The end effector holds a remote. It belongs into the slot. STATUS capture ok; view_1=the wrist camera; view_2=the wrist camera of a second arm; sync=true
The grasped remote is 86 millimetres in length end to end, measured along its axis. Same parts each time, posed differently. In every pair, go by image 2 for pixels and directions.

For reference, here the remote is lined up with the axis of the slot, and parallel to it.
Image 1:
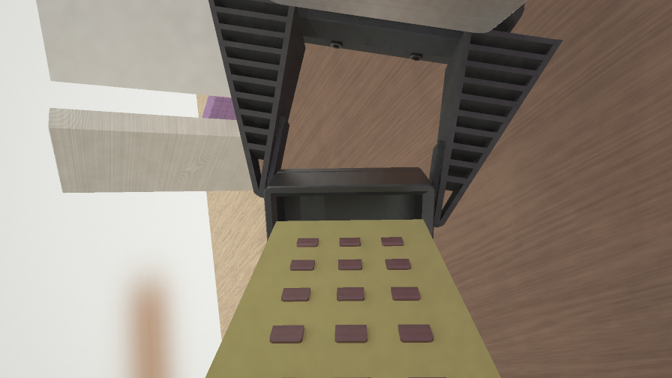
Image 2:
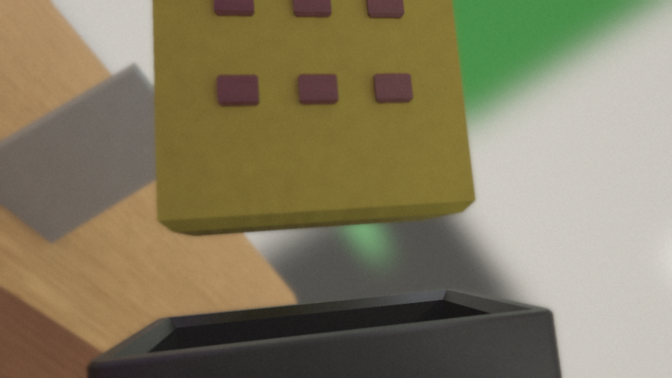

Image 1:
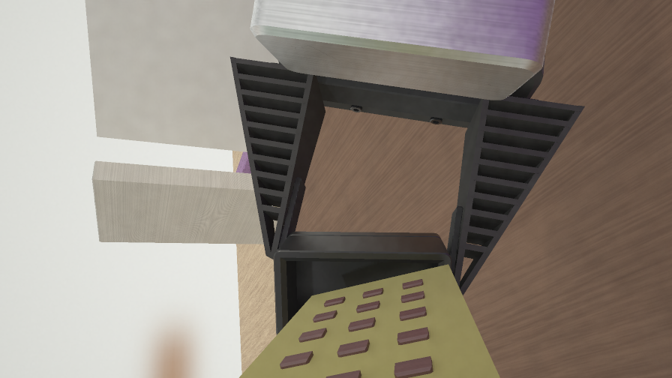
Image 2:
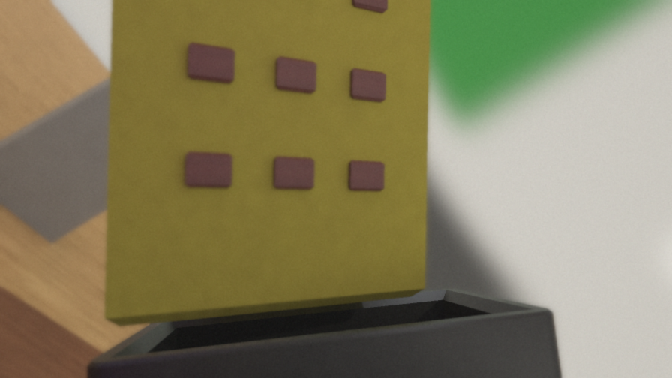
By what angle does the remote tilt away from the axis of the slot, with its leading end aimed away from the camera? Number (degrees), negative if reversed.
7.7
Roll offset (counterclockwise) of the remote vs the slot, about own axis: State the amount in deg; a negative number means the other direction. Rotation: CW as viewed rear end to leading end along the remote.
15.4
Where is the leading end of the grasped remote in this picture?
(269, 295)
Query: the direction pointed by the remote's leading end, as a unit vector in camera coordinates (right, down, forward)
[-0.02, 1.00, -0.01]

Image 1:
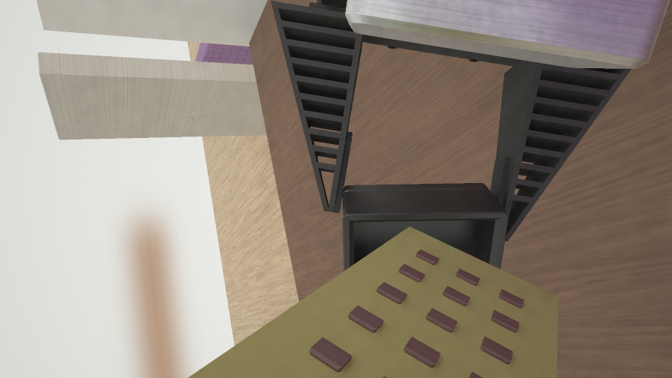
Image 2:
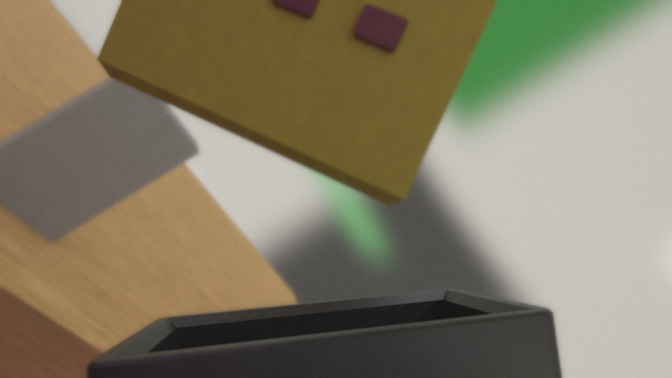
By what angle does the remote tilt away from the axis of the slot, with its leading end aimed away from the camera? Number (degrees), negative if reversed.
14.0
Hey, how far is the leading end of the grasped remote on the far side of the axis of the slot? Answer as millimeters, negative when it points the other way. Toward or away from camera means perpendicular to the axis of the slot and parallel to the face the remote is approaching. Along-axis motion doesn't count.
-5
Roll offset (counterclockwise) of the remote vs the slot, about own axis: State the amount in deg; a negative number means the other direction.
-16.7
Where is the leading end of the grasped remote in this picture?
(263, 145)
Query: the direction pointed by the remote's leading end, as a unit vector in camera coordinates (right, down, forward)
[-0.41, 0.91, 0.05]

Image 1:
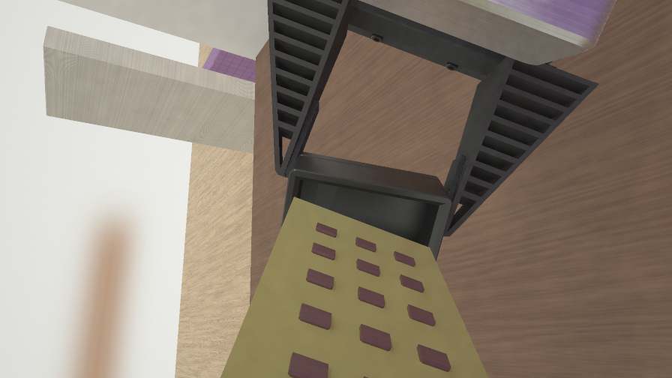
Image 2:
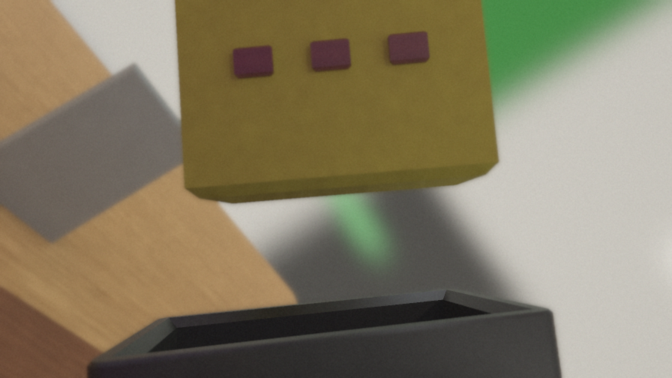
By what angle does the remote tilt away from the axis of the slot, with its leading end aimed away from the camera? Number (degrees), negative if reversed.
2.8
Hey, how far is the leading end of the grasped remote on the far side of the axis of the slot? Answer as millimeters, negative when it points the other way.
0
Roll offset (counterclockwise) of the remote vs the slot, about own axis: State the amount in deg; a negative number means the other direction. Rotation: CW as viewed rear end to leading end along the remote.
-11.1
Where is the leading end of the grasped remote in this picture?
(342, 191)
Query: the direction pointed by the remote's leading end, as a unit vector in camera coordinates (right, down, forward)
[0.08, 0.99, -0.08]
